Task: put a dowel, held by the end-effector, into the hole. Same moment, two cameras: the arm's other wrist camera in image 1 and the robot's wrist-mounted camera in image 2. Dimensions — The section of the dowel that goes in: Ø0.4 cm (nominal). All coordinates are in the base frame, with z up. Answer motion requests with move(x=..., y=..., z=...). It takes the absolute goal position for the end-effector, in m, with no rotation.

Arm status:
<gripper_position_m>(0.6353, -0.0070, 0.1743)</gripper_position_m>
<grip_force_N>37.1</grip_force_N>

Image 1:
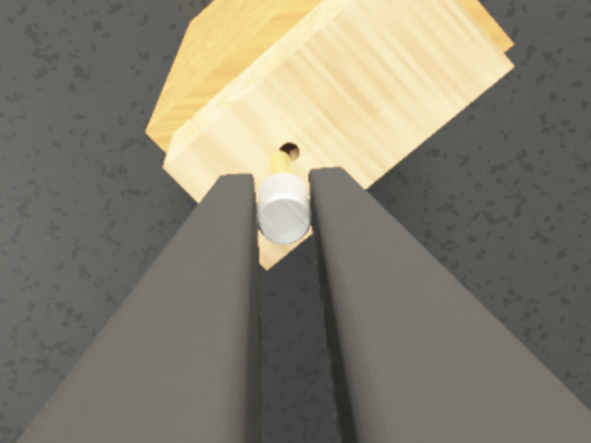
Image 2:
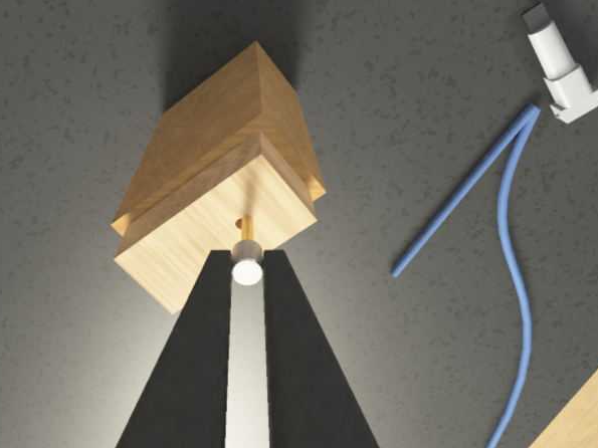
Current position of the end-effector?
(0.6353, -0.0070, 0.1743)
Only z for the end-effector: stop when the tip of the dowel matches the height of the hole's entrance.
move(x=0.6353, y=-0.0070, z=0.1740)
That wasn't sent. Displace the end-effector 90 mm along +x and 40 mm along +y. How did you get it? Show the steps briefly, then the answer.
Now at (0.6353, -0.0070, 0.1743)
Move by (0.0900, 0.0400, 0.0000)
x: 0.6353 + 0.0900 = 0.7253
y: -0.0070 + 0.0400 = 0.0330
z: 0.1743 + 0.0000 = 0.1743
Final answer: move(x=0.7253, y=0.0330, z=0.1743)
